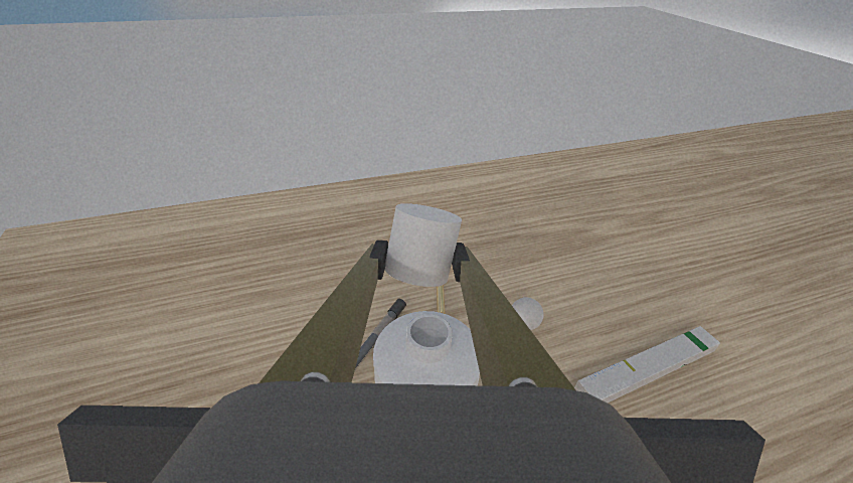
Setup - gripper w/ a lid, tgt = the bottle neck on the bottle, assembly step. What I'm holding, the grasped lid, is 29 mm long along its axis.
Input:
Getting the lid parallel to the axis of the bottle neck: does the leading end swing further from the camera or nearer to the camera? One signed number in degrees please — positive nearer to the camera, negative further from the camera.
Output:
-23.7
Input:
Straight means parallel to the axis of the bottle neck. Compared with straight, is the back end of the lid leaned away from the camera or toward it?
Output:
Away from the camera
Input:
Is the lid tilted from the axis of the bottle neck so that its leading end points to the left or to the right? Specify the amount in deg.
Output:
9.1° left
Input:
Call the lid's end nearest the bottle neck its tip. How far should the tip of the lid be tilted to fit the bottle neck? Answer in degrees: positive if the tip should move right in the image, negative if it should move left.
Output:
+9.1°
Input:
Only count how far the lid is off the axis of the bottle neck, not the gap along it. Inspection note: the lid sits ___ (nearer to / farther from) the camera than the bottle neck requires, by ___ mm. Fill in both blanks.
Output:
Nearer to, 2.2 mm
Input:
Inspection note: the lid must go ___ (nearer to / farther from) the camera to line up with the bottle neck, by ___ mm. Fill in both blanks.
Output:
Farther from, 2.2 mm
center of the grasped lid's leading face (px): (416, 273)
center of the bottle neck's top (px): (429, 331)
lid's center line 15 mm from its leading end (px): (422, 242)
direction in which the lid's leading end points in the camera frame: [-0.20, 0.94, 0.27]
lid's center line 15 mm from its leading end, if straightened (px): (416, 248)
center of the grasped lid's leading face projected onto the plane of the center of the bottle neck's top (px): (414, 334)
